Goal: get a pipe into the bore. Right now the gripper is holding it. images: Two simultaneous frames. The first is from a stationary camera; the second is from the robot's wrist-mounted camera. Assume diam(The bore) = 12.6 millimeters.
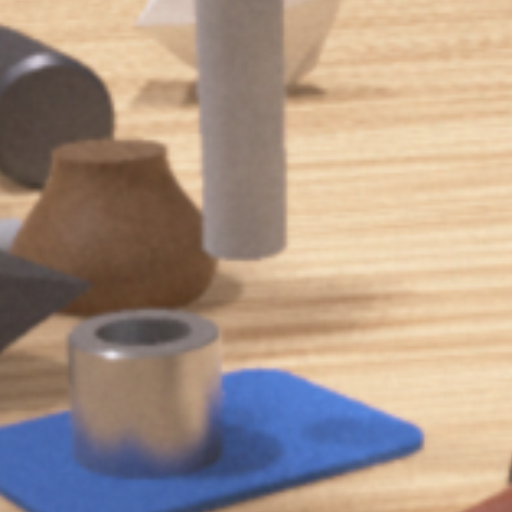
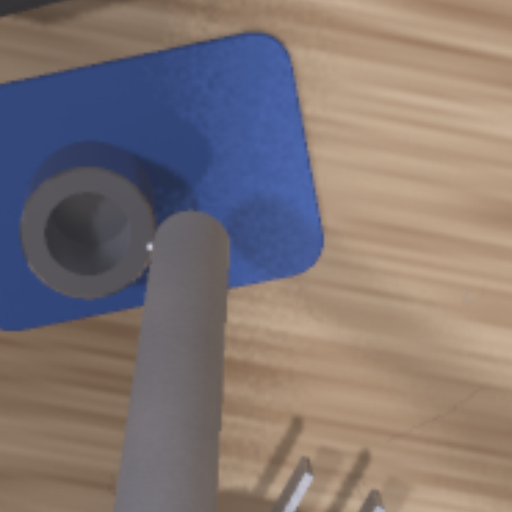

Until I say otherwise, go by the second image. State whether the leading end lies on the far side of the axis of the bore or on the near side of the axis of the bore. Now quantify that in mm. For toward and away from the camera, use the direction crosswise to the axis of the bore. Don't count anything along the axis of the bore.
1 mm to the near side

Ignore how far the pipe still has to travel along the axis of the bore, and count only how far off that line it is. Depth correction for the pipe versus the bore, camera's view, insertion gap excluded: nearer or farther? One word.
farther

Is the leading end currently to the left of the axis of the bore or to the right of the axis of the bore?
Right

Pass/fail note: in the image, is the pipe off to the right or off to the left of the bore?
Off to the right

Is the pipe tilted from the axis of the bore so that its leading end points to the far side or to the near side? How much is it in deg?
8 deg to the near side

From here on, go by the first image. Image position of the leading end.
x=245, y=245

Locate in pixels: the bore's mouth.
x=143, y=331

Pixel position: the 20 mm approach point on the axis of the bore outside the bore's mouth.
x=137, y=179

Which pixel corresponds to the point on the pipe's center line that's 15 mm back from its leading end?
x=242, y=135

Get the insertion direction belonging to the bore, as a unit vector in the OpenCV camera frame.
[0.06, 0.95, 0.32]

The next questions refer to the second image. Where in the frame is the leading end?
x=191, y=246

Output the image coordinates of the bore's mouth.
x=87, y=234

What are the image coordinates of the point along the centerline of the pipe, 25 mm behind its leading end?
x=183, y=326

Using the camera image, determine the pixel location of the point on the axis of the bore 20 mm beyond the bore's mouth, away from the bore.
x=83, y=276

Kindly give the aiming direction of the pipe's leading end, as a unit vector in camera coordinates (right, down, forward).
[0.06, -0.43, 0.90]

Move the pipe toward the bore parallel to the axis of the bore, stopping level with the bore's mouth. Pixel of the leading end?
x=189, y=227

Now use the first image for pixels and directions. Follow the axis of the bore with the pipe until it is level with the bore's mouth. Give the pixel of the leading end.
x=247, y=313

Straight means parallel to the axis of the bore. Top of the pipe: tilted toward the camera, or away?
Toward
